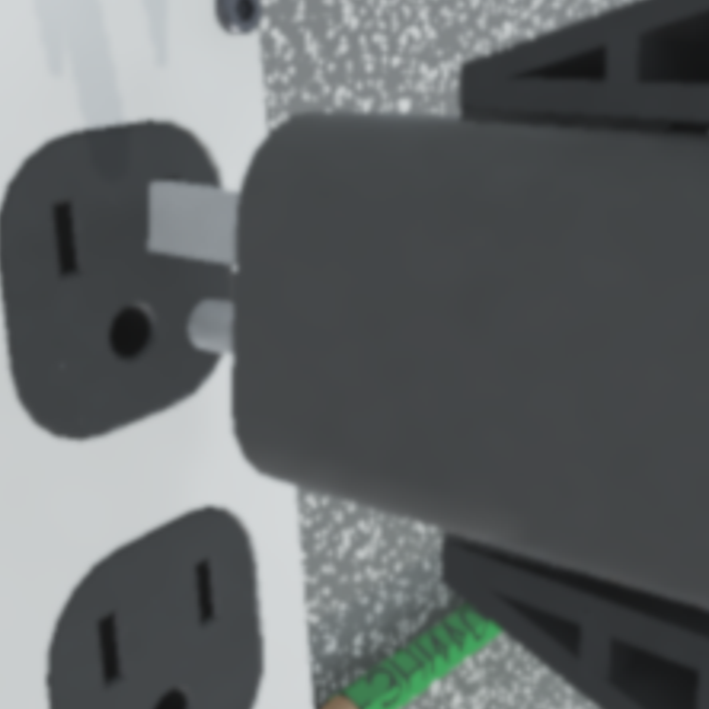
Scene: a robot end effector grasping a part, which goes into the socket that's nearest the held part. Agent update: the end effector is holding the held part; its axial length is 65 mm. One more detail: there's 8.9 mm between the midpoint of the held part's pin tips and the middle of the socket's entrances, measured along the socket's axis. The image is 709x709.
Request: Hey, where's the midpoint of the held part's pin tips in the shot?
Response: (206, 263)

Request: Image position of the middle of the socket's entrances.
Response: (127, 275)

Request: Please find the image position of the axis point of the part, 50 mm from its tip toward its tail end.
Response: (652, 340)

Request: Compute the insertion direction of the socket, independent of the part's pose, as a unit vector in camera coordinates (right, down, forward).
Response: [-0.88, -0.04, 0.47]

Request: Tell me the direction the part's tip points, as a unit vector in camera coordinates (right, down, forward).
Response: [-0.85, -0.08, 0.52]

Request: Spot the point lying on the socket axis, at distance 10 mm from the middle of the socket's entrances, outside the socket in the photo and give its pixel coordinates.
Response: (200, 284)

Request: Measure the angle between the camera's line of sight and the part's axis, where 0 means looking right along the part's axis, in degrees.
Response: 41°

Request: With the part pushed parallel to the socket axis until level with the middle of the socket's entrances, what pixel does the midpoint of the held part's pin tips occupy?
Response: (142, 256)

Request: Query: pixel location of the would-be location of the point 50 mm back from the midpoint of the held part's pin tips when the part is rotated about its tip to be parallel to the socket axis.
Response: (671, 313)

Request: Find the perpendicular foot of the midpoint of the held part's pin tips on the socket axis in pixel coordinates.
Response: (192, 283)

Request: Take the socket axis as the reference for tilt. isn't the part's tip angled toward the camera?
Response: no

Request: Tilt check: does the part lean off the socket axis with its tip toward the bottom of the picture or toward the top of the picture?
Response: up

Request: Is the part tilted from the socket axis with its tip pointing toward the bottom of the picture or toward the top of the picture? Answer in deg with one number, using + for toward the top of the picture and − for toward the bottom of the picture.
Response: 3

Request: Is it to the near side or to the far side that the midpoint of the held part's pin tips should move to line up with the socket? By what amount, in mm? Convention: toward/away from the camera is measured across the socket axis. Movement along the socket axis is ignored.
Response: near side, 1 mm

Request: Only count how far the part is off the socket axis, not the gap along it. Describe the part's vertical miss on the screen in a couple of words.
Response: Too far up

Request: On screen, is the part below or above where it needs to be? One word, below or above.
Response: above

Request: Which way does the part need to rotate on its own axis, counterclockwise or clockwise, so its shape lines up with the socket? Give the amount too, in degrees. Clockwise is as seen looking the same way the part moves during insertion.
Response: counterclockwise, 7°
